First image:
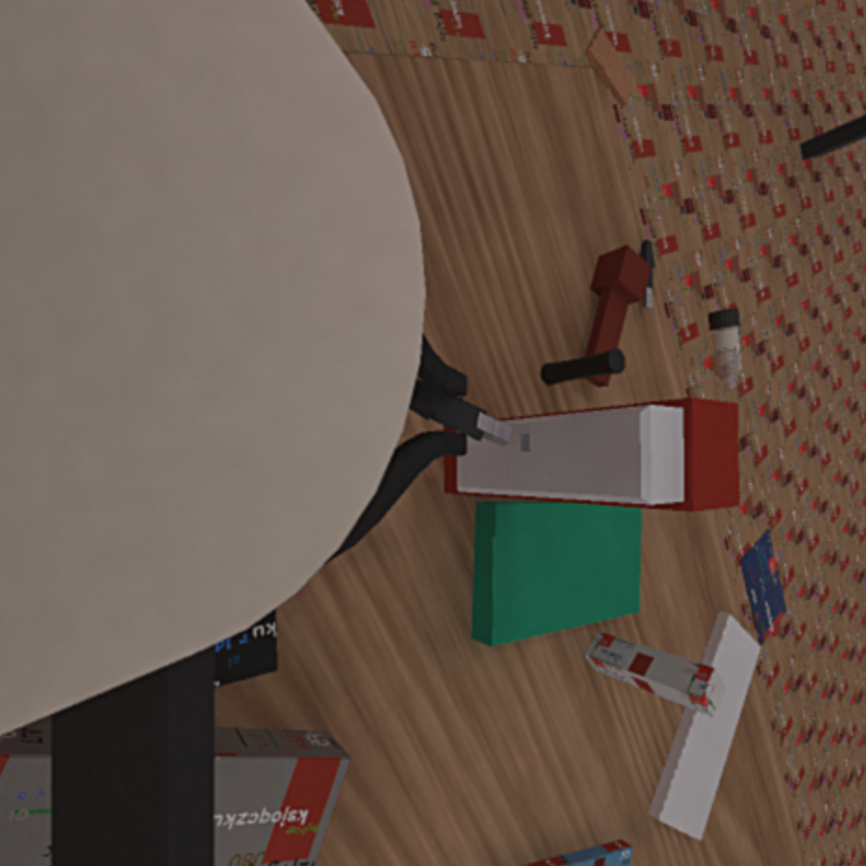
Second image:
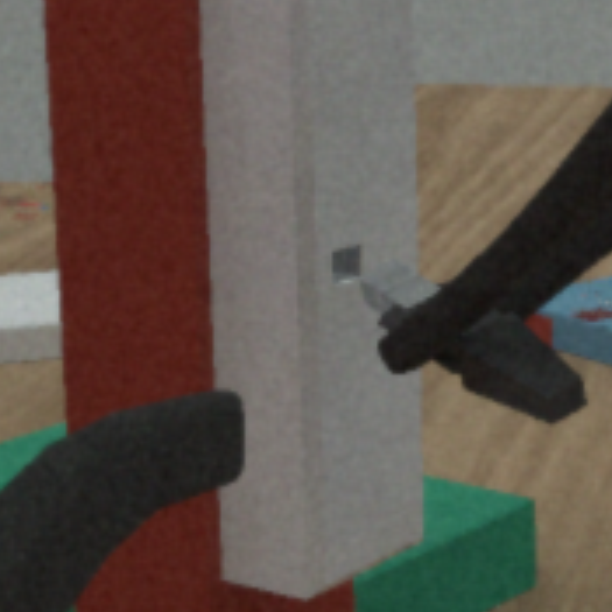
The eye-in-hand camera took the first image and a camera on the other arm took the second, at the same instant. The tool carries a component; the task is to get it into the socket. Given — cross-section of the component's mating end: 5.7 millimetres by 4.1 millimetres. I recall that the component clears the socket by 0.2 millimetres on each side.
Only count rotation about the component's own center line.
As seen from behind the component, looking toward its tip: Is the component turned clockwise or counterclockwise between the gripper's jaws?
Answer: Counterclockwise

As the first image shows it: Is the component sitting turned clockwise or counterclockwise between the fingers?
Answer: Counterclockwise

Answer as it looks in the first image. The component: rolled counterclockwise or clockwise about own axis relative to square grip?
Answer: Counterclockwise

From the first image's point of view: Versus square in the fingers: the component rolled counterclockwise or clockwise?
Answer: Counterclockwise

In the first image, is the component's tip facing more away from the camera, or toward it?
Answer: Away
